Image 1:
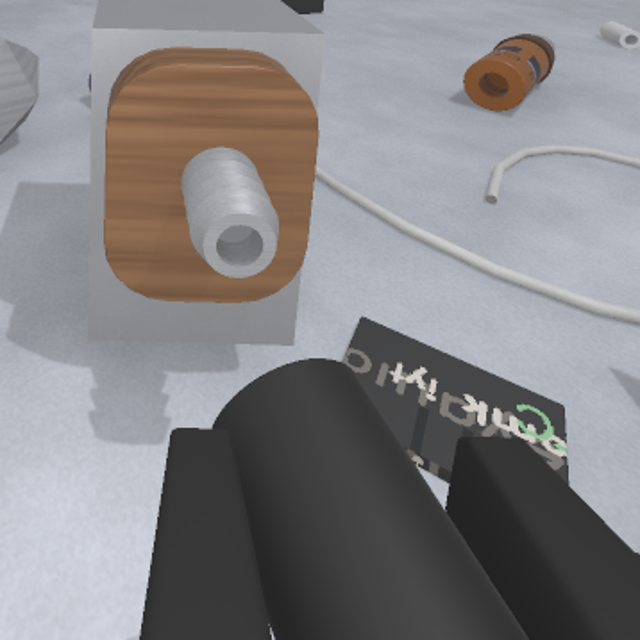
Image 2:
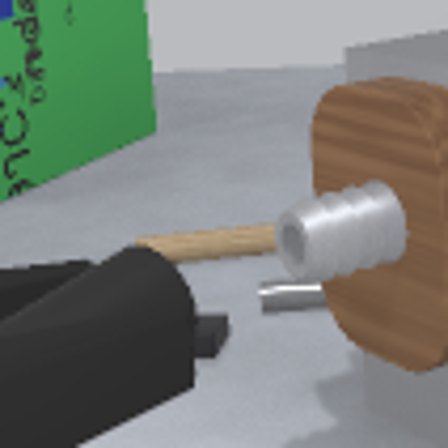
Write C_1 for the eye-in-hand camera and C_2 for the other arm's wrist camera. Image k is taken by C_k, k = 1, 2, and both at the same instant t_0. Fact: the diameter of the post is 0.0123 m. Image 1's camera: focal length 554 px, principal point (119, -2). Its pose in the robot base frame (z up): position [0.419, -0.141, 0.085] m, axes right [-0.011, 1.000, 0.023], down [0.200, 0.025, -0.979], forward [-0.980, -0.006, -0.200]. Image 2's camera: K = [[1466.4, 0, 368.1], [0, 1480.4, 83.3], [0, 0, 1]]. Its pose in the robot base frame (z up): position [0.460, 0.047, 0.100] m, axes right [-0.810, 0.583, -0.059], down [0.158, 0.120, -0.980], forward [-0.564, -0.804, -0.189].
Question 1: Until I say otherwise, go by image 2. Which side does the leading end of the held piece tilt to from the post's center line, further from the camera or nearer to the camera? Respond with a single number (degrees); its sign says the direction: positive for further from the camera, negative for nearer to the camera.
11
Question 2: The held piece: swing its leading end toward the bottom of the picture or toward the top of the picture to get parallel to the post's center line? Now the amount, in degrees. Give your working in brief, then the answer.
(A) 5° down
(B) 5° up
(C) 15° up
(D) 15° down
Leading end at (156, 296)
10 mm back along its center line: (102, 332)
If it were straight, that would be at (88, 314)
The difference has a component of 19.9 px toward the bottom of the picture
At about 7.8 px/mm, that's 19.9 / 7.8 = 2.6 mm
Its tail end leans asin(2.6 / 10) = 15° that way, so its leading end points toward the top of the picture
Answer: D
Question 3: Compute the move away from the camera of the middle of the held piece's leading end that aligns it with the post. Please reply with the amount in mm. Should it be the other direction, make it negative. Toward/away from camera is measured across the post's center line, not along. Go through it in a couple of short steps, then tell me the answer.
Image 2: leading end at (156, 296), post at (292, 245)
Image 1: leading end at (283, 415), post at (239, 245)
Let g be the gap along the axis, d the offset away from image 2's camera, and s the offset downward in image 2
s ≈ 1.9 mm
In image 2 it looks 19.4 mm out along the axis: 0.87 g + 0.5 d = 19.4
In image 1 it looks -0.9 mm across the axis (right is positive): -1.0 d + 0.01 s = -0.9
Solving: g = 21.8 mm, d = 0.9 mm
Answer: -0.9
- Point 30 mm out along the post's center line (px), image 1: (316, 490)
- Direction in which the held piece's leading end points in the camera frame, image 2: [0.60, -0.35, 0.72]
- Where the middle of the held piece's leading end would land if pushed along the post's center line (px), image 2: (293, 259)
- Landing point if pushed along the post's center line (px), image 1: (237, 260)
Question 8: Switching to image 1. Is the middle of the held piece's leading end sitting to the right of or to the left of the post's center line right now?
Left
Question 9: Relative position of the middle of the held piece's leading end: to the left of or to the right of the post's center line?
Left
